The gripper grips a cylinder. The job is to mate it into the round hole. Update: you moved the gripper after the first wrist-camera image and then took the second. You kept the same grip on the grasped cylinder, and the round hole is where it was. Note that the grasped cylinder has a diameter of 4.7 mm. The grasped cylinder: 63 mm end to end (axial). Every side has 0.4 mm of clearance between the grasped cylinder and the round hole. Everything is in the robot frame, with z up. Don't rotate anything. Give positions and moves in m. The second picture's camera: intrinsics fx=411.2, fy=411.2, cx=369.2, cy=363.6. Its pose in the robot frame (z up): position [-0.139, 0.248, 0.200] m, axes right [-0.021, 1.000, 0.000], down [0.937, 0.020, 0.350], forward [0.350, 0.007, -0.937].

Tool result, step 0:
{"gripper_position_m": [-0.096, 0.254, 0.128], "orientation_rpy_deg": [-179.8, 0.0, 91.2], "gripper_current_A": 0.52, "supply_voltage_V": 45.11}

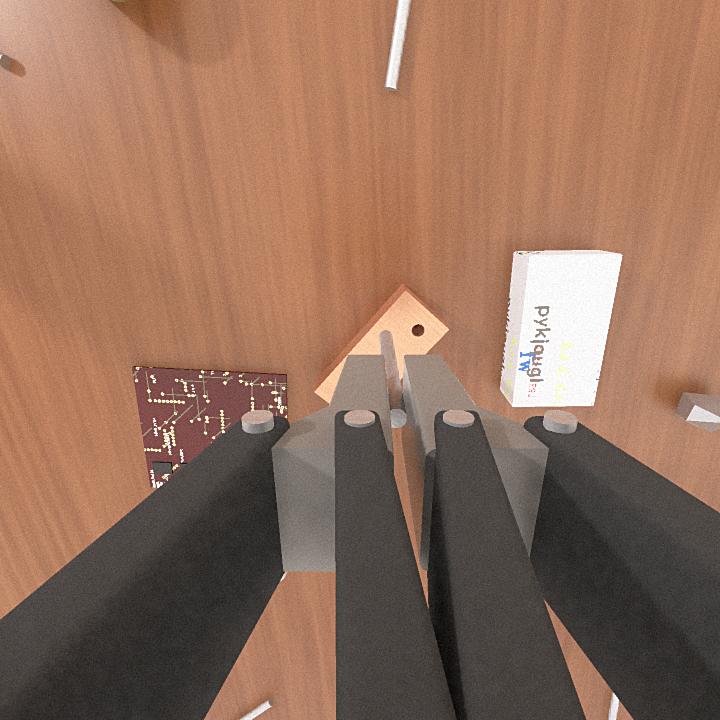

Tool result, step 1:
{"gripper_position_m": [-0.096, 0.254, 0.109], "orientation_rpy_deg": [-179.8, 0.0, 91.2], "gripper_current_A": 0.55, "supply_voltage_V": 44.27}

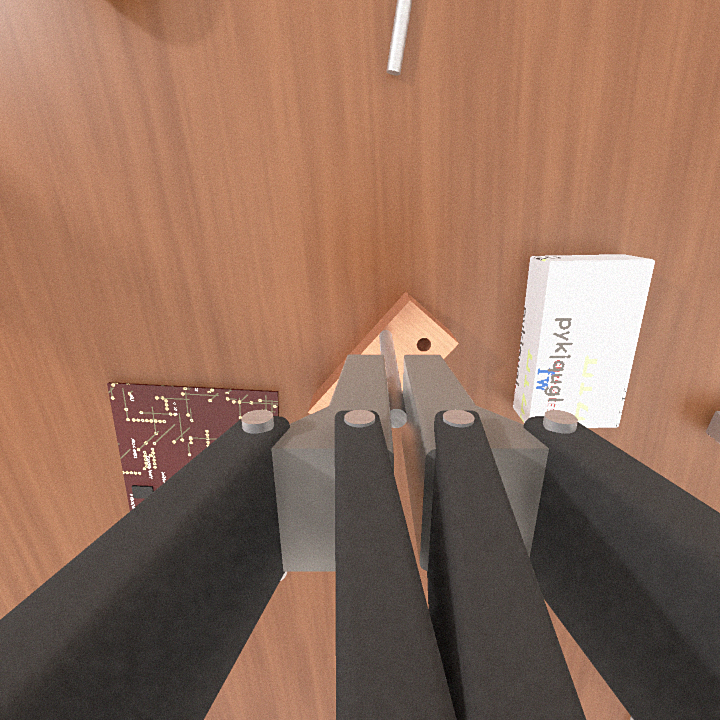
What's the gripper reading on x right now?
-0.096
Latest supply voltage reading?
44.27 V
